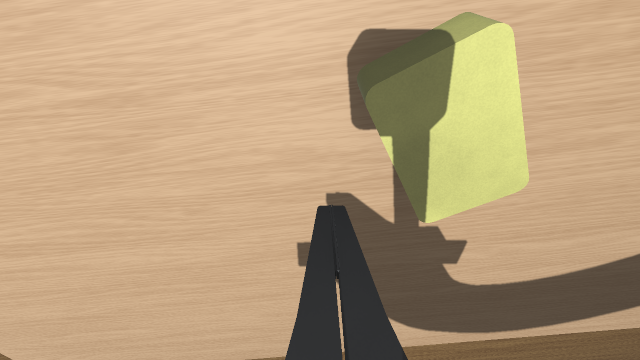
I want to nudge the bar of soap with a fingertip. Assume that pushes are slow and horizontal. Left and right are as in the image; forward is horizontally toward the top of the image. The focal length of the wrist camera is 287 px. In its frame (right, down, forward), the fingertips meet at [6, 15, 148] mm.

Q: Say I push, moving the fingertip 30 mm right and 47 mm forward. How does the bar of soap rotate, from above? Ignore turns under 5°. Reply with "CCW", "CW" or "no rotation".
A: CW
